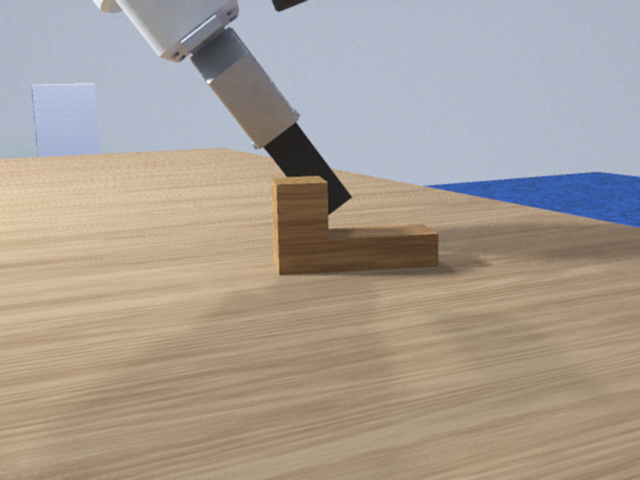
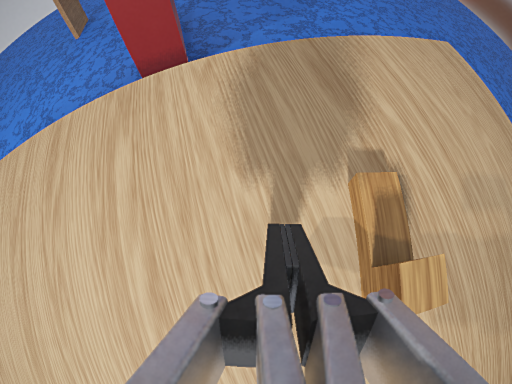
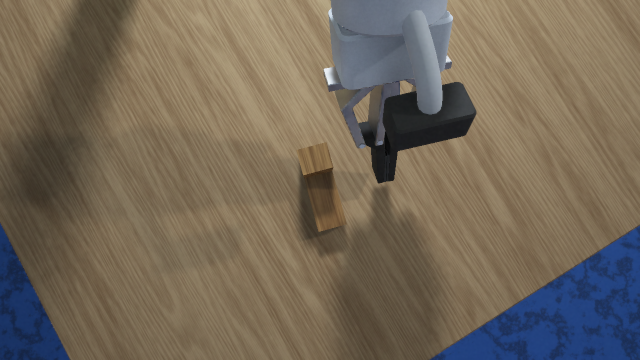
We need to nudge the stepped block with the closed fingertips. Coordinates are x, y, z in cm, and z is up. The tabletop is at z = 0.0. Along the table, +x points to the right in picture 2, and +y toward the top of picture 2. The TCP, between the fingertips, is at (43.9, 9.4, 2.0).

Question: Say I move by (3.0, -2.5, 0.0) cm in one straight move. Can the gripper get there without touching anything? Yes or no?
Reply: Yes

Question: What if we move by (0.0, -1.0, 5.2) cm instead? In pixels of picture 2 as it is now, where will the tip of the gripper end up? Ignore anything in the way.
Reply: (303, 259)
